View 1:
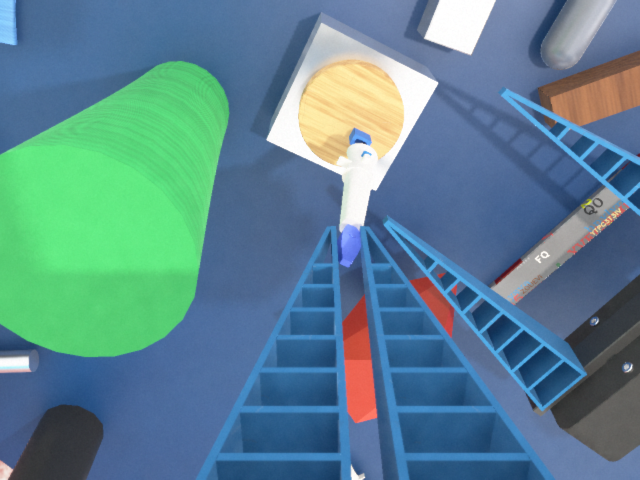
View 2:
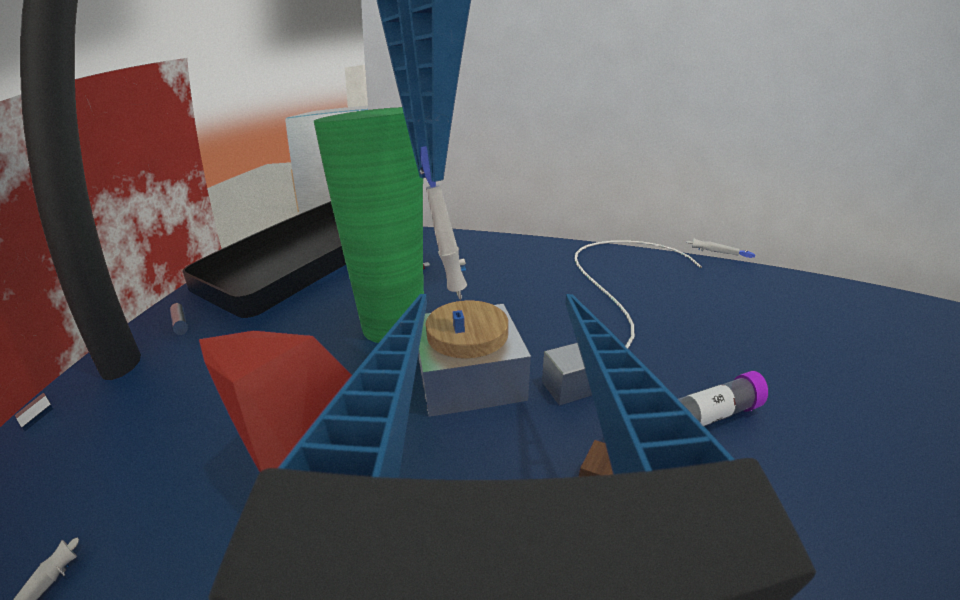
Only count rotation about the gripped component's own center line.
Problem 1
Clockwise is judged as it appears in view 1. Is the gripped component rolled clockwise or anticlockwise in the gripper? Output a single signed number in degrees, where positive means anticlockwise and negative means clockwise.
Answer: -25

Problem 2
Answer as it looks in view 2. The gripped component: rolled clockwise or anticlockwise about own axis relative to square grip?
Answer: clockwise
